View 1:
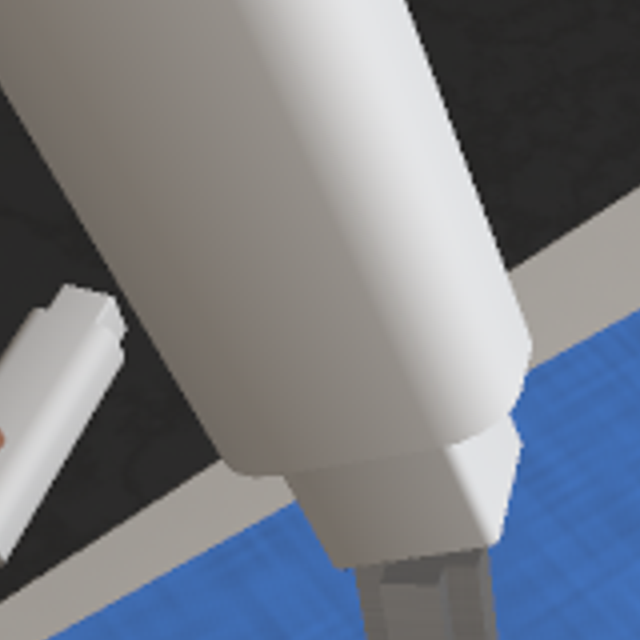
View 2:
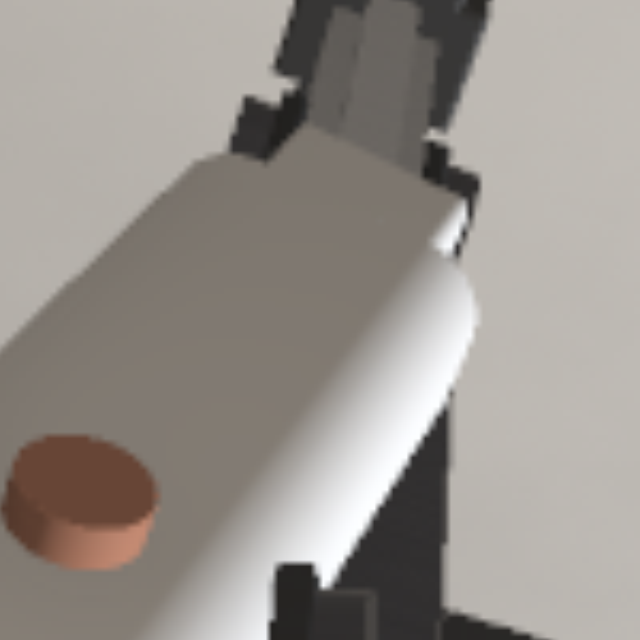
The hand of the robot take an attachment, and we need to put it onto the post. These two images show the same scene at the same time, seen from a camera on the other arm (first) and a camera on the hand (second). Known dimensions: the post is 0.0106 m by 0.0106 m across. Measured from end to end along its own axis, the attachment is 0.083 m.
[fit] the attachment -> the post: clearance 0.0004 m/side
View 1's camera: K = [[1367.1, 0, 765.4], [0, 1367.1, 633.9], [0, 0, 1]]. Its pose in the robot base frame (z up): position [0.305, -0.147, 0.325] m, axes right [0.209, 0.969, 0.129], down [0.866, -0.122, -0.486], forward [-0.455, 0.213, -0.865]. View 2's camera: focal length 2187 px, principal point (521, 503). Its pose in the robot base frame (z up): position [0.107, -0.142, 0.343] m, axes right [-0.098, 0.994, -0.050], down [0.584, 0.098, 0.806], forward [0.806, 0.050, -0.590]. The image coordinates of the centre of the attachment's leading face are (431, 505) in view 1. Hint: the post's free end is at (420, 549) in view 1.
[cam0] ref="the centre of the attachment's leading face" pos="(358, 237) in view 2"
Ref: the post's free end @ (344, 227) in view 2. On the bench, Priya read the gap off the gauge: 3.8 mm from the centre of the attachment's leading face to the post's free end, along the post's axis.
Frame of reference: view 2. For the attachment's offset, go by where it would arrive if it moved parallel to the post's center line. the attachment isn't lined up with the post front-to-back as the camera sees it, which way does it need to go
back, away from the camera
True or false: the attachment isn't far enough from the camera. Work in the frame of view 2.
True
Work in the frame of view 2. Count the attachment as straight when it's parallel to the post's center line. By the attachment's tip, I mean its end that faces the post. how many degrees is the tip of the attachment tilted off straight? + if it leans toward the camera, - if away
+5°
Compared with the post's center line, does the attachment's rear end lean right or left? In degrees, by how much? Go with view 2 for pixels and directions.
14 deg left
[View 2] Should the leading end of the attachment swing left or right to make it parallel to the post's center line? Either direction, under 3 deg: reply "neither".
Left
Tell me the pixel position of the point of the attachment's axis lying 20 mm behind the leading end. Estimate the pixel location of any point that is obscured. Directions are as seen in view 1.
(334, 302)
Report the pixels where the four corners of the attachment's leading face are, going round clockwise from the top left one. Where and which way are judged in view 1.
(370, 466), (524, 441), (499, 547), (331, 573)
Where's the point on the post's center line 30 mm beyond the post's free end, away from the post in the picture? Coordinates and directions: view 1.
(372, 210)
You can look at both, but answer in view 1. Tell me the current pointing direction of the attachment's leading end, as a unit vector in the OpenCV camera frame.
[0.20, 0.71, 0.68]
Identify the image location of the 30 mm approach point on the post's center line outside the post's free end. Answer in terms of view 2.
(311, 397)
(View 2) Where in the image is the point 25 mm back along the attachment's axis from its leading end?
(241, 382)
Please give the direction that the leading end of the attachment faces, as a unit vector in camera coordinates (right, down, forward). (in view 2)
[0.26, -0.50, 0.82]
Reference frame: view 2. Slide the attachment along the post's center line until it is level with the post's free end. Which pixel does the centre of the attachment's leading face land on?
(362, 218)
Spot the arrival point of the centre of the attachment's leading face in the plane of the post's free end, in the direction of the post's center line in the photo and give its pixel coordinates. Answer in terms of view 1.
(436, 542)
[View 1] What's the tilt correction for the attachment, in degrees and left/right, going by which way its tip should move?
15° left
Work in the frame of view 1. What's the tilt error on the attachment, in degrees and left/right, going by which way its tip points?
15° right
